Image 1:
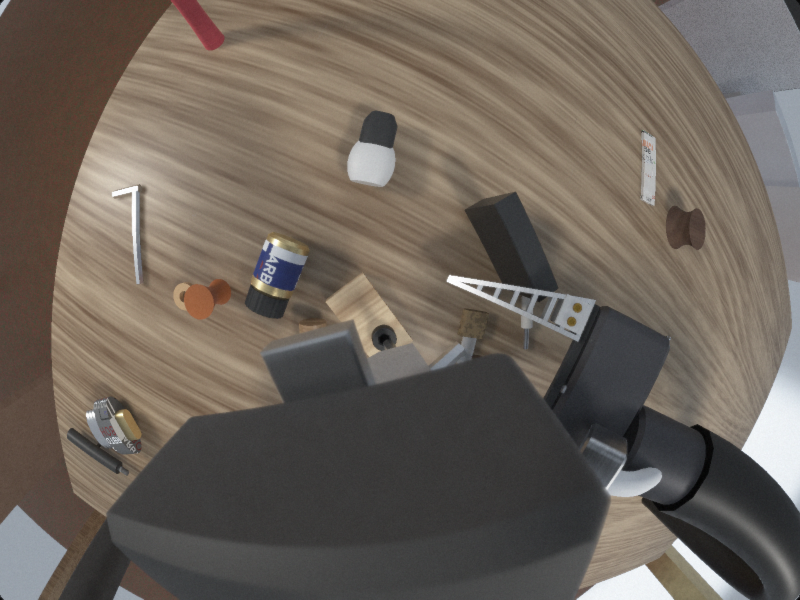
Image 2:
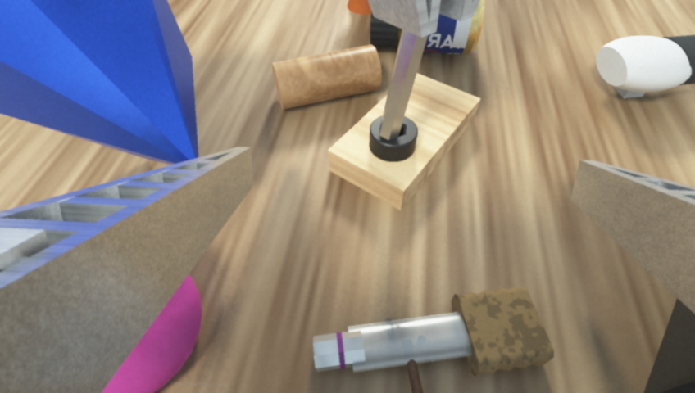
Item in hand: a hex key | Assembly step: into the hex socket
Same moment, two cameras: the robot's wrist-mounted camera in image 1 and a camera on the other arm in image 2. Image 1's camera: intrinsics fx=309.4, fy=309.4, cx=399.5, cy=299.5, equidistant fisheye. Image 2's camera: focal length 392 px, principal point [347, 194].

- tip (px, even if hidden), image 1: [387, 344]
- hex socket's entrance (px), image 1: [384, 339]
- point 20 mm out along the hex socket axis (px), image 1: [388, 351]
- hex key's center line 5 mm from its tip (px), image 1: [389, 346]
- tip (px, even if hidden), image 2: [388, 133]
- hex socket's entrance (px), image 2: [393, 128]
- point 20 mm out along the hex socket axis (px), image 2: [400, 75]
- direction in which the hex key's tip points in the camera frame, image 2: [-0.10, 0.59, 0.80]
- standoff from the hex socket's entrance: 0.0005 m
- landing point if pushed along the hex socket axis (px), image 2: [388, 134]
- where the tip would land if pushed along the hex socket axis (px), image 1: [387, 343]

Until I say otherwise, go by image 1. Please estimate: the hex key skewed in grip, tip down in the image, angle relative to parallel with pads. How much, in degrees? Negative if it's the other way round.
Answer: +4

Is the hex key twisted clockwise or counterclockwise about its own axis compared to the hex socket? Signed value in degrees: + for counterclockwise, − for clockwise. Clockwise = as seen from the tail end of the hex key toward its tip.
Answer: +4

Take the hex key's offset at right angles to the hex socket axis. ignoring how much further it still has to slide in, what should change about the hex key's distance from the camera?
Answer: make it closer

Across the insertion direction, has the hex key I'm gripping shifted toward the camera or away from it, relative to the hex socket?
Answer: It has shifted away from the camera.

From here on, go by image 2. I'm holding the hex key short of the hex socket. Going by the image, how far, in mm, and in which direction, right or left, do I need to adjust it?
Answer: 1.5 mm, right

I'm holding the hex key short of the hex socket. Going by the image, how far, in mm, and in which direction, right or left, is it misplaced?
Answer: 1.5 mm, left

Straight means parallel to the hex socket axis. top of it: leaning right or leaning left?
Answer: right
